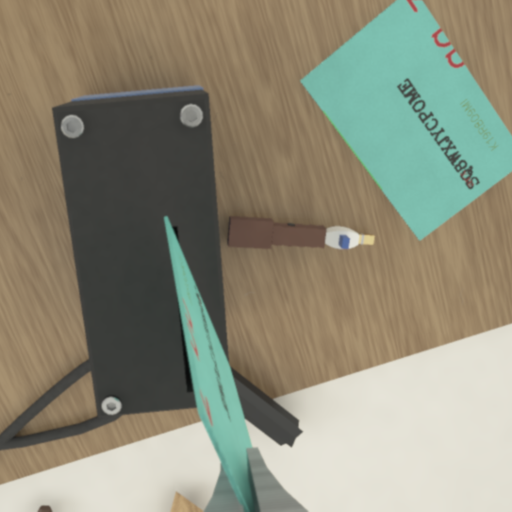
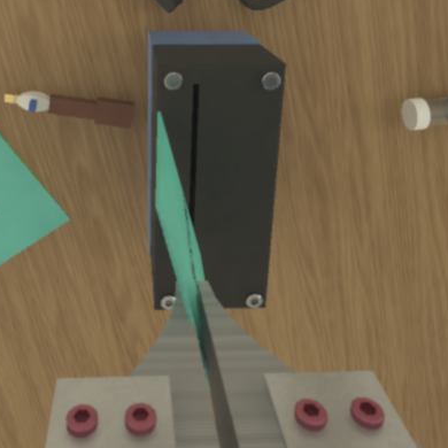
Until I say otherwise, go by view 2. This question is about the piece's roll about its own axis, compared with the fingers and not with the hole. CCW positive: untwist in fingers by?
-16°

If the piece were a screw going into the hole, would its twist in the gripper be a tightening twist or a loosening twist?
It would be a loosening twist of 16 degrees.

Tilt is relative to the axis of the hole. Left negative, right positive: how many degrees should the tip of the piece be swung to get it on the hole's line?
-2°

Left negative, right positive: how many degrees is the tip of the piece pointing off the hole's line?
2°

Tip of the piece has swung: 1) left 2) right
2

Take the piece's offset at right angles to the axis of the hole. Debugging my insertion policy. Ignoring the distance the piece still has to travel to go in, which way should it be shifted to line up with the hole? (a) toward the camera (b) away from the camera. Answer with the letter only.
a

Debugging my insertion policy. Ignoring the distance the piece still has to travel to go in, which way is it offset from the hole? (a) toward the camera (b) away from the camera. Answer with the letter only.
b

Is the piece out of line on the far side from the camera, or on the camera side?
On the far side from the camera, 6 mm.

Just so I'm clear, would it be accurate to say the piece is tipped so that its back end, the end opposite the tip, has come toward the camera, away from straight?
Yes

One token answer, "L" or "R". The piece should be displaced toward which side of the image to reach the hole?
R

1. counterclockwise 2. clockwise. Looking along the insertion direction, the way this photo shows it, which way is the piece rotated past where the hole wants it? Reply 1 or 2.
1

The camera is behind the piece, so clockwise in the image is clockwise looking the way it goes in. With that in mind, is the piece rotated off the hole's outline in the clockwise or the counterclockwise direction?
It's rotated off in the counterclockwise direction.
